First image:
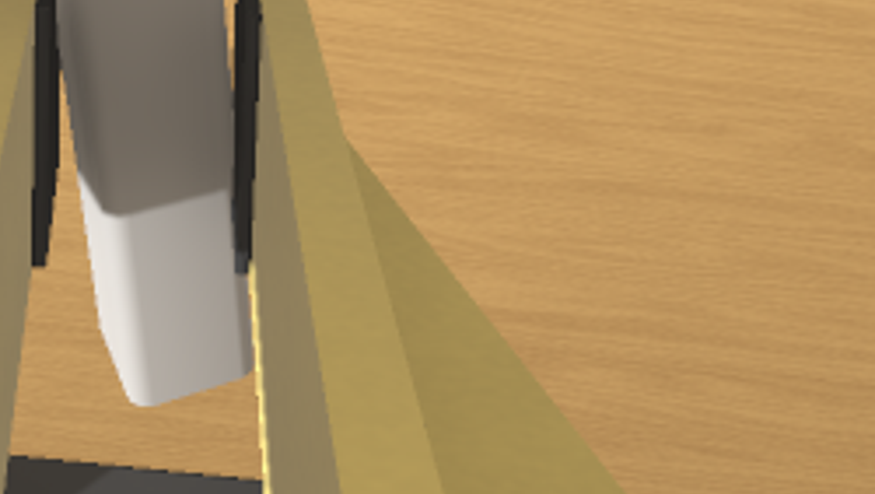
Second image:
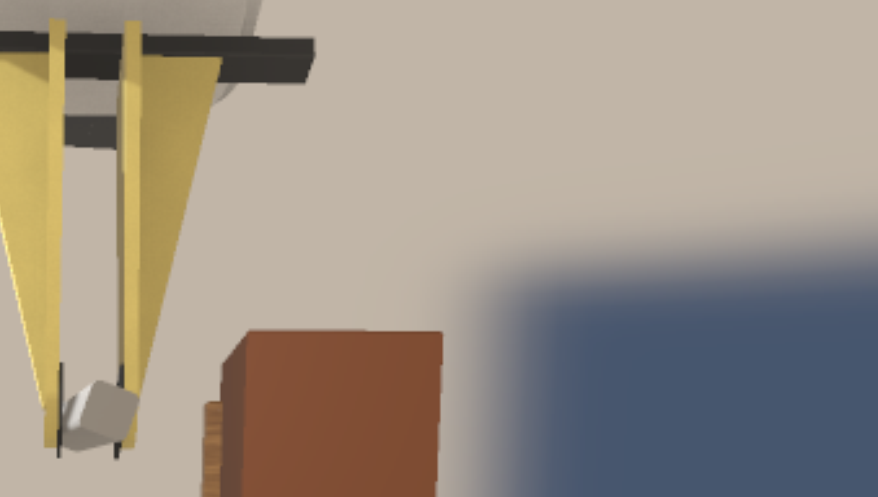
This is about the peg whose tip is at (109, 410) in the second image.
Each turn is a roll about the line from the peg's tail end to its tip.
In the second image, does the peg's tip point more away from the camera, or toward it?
toward
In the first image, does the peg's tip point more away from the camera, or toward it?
away
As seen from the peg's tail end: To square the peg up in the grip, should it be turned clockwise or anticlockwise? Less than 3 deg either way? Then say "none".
clockwise
